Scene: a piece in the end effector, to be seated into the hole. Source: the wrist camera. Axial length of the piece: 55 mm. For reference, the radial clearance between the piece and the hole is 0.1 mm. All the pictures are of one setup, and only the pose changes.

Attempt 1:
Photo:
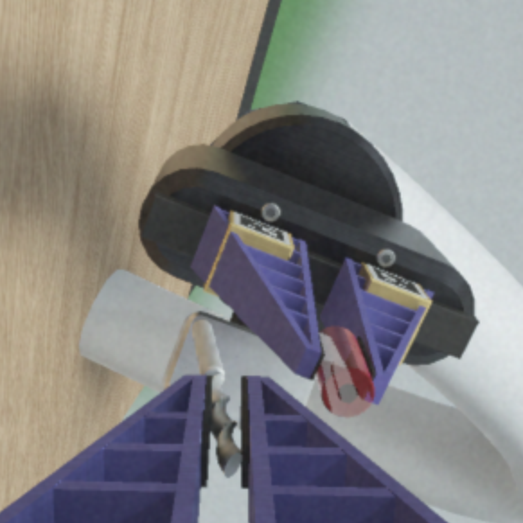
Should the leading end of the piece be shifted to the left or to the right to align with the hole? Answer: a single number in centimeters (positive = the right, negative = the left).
2.48
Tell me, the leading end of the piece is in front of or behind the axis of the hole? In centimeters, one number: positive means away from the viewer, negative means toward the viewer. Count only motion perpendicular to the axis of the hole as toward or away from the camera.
-1.71

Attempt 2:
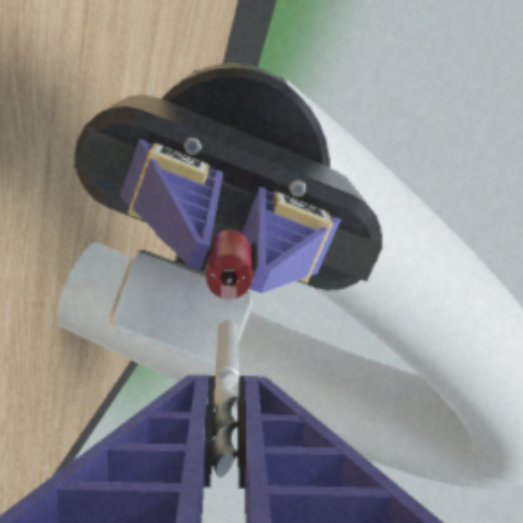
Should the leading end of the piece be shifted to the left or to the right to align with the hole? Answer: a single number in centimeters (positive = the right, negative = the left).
0.00
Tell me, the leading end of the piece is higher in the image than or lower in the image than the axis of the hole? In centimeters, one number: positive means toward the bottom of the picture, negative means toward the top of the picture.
0.00

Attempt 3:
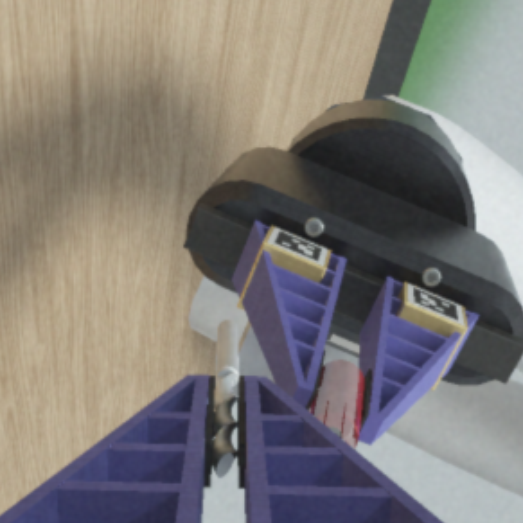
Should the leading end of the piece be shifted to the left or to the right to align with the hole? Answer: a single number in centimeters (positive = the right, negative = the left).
2.36
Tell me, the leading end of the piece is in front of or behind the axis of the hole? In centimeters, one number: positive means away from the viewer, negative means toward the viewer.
-1.56
